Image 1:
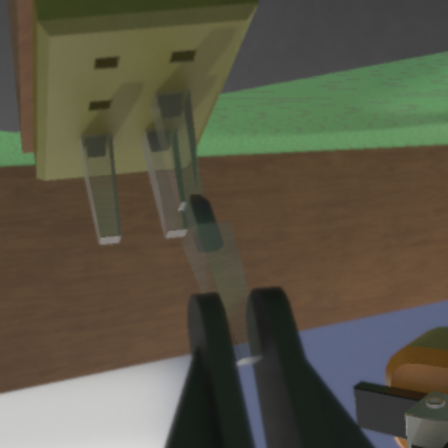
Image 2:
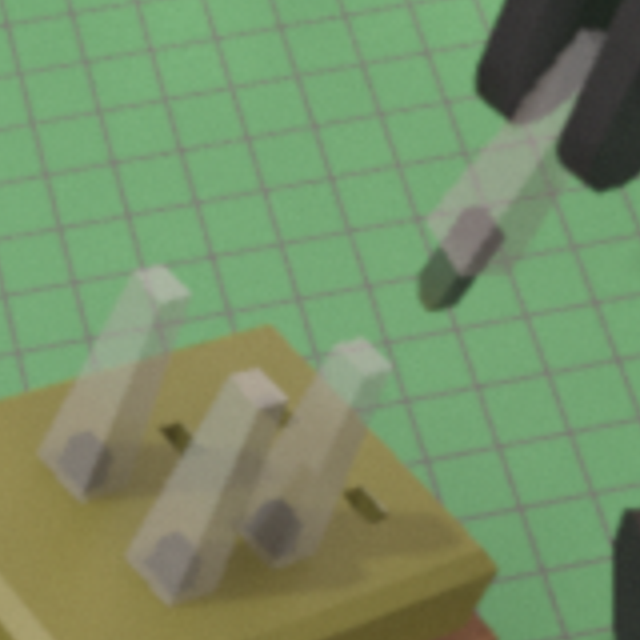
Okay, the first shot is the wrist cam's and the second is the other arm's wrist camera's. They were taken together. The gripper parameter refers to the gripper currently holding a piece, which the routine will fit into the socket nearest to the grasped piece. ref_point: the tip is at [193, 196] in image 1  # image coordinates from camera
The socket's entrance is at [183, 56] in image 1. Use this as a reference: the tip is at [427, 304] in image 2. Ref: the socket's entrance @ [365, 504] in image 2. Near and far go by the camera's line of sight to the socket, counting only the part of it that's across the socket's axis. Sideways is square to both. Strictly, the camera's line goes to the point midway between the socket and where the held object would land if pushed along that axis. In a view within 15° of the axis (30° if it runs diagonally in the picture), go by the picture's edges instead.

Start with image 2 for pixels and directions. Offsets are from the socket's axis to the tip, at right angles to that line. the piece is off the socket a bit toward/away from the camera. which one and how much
toward, 3 mm

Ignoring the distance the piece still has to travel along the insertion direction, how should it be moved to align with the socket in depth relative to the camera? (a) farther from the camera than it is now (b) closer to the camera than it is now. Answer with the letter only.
a

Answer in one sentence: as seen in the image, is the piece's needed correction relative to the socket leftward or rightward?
Its needed correction is rightward.

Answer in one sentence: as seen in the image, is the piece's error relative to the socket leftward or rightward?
Its error is leftward.

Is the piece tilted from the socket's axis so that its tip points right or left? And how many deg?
Left, 7°

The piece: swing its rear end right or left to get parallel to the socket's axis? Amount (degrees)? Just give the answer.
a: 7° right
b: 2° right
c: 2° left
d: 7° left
d

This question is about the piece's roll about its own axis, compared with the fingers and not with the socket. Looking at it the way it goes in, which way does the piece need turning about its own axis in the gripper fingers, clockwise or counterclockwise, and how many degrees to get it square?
16° counterclockwise

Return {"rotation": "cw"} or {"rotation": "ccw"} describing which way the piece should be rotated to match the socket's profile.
{"rotation": "ccw"}

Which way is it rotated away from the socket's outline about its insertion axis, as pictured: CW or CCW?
CW
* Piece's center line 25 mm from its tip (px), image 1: [241, 339]
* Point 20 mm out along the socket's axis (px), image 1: [205, 161]
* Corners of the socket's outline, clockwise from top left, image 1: [172, 52], [196, 50], [193, 61], [169, 63]
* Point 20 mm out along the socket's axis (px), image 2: [453, 341]
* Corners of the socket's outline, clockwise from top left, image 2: [341, 493], [362, 485], [390, 515], [369, 523]
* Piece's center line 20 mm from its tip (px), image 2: [553, 128]
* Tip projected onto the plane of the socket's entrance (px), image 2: [323, 502]
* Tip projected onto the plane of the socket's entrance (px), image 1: [168, 72]

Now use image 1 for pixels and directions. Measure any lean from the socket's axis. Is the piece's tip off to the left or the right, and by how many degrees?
The left, 6°

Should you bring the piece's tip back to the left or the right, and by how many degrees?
The right, 6°

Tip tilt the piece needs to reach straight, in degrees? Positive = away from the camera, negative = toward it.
-2°

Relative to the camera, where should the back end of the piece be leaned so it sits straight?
Away from the camera
